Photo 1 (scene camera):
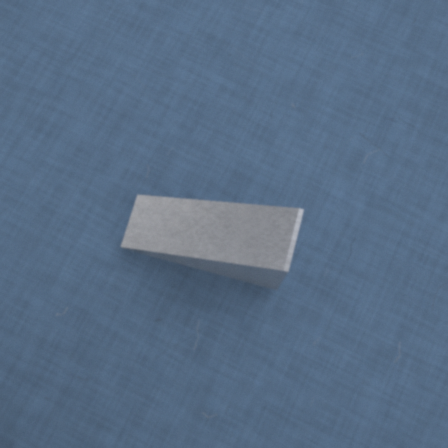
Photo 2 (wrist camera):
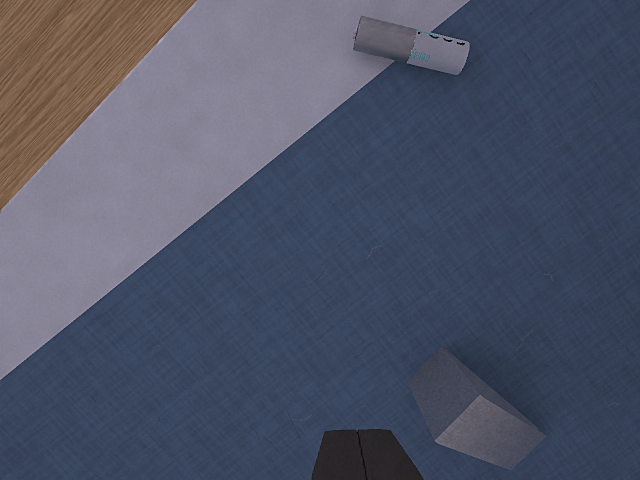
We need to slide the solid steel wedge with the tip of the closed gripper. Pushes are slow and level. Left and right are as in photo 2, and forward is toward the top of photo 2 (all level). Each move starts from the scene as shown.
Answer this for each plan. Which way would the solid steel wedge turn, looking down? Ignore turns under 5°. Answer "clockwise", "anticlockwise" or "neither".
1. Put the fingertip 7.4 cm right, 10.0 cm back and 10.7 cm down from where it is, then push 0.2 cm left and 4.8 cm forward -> anticlockwise
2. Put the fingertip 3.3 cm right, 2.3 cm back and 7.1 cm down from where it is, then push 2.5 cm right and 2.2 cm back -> neither
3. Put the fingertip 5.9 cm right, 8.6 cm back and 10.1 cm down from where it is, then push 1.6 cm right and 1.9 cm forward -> anticlockwise
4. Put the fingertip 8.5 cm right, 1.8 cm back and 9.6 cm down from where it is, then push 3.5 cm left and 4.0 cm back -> anticlockwise
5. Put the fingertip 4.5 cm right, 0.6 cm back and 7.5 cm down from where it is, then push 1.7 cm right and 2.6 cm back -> neither
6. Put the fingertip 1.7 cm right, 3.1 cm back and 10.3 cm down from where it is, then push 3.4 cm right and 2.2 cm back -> anticlockwise
